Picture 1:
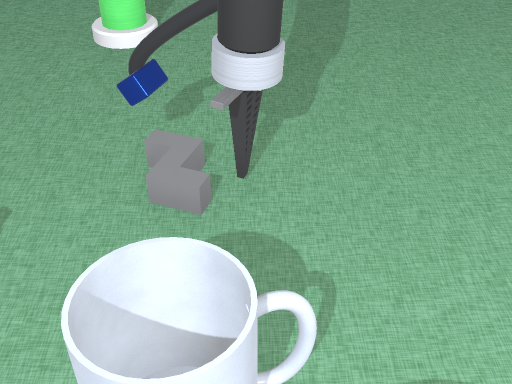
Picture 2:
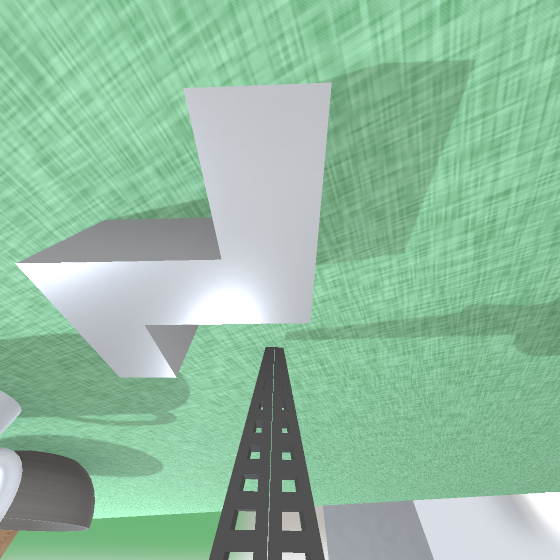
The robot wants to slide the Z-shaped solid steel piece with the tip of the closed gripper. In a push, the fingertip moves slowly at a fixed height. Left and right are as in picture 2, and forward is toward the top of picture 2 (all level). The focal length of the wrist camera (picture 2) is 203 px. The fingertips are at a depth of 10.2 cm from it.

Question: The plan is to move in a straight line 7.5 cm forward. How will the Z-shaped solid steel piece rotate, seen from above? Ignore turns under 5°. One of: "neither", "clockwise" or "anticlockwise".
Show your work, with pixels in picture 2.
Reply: The push goes from [274, 350] to [271, 191].
In picture 2, it goes mostly up.
The center of mass is at [197, 266]. Projected to the push's height, it's at [204, 255].
The push's line passes right of the center of mass.
Pushing up, right of the center of mass, turns it counterclockwise.
Answer: anticlockwise

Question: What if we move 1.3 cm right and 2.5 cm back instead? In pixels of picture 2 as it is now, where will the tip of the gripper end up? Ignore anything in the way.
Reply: [297, 377]
